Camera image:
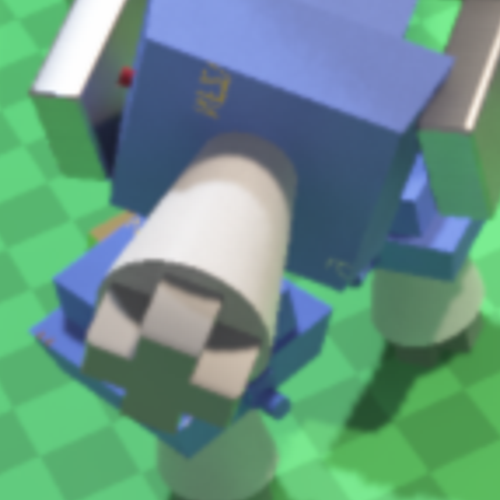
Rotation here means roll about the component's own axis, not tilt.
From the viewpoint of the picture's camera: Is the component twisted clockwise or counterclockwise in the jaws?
clockwise
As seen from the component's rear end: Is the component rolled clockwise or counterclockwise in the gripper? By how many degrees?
23.9° counterclockwise
